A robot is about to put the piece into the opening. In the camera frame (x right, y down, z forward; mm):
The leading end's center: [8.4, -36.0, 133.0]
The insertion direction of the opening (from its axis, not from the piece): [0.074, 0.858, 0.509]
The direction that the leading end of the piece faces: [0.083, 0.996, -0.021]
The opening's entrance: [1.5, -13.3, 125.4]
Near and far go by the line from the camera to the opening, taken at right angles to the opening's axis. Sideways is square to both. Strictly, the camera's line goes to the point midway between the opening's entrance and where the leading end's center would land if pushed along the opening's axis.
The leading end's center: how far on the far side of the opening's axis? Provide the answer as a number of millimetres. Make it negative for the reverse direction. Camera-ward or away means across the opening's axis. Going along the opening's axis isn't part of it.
18.2
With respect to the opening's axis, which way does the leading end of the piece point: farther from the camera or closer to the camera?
closer
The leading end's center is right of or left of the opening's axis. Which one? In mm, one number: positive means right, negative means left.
7.8
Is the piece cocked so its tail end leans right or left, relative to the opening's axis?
left
